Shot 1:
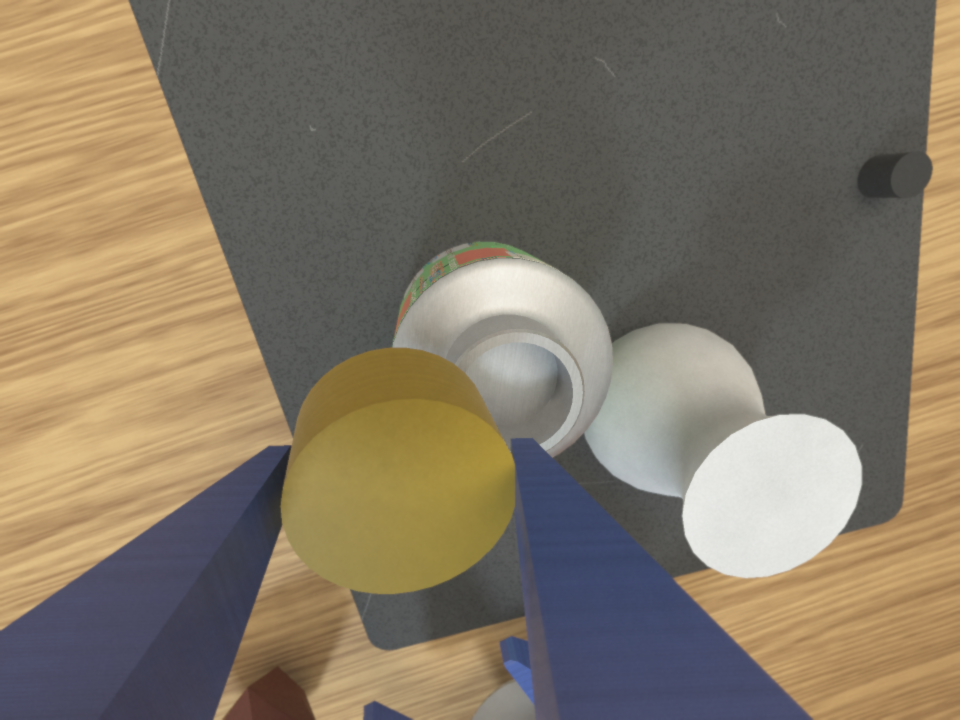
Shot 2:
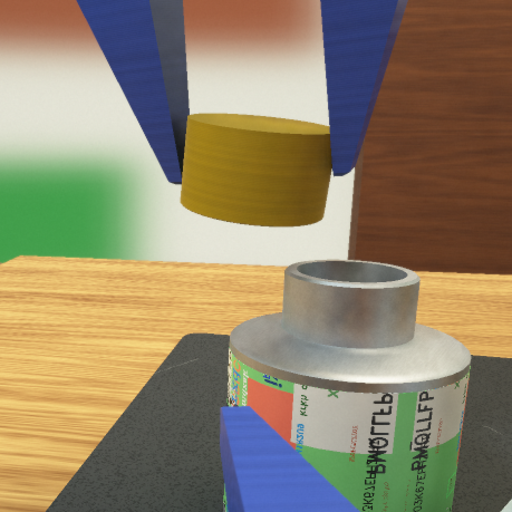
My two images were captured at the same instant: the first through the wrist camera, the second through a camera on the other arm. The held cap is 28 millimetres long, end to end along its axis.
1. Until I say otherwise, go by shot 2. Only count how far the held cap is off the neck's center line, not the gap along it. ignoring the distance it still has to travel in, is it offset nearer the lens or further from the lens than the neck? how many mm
further from the lens, 7.8 mm
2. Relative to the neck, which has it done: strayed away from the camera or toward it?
away
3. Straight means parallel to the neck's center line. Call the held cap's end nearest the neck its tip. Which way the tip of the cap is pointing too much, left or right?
It points too much to the left.
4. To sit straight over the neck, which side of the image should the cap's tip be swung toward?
Right
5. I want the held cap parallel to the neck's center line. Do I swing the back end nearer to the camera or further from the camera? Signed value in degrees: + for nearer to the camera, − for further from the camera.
-6.4
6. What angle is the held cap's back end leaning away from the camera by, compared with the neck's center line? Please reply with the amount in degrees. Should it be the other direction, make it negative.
-6.4
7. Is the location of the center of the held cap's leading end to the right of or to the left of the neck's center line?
left
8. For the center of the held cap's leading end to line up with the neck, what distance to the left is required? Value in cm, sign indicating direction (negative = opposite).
-3.36
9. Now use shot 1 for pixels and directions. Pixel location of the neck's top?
x=515, y=398
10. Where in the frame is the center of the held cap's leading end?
x=395, y=435
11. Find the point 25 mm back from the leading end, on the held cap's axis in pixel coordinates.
x=404, y=495
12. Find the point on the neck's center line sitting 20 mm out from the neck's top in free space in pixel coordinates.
x=529, y=427
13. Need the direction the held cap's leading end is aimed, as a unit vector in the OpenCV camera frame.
[-0.23, -0.38, 0.90]
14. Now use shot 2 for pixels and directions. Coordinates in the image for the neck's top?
x=350, y=271
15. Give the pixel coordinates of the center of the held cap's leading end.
x=251, y=207
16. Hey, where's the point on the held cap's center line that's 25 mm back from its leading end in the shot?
x=261, y=132
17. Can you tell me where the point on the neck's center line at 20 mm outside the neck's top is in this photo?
x=356, y=208
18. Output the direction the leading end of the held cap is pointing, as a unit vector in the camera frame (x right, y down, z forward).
[-0.08, 0.92, 0.37]
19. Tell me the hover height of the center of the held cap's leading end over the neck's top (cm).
1.86 cm
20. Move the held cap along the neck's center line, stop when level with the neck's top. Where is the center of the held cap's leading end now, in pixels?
x=248, y=261
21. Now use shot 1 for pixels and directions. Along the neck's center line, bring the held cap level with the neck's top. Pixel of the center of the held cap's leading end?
x=398, y=406
